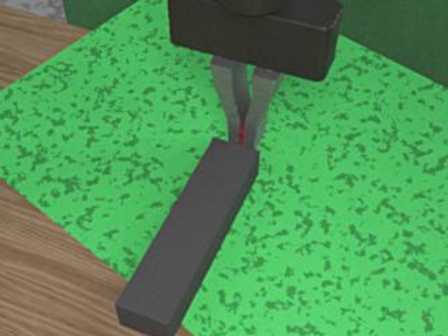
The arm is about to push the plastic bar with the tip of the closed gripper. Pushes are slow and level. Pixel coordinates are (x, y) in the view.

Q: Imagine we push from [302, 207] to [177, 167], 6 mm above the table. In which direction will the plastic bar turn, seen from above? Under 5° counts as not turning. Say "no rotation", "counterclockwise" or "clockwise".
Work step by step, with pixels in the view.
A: In the view, it goes mostly left.
The center of mass is at [193, 233]. Projected to the push's height, it's at [193, 238].
The push's line passes above the center of mass.
Pushing left, above the center of mass, turns it counterclockwise.
Answer: counterclockwise
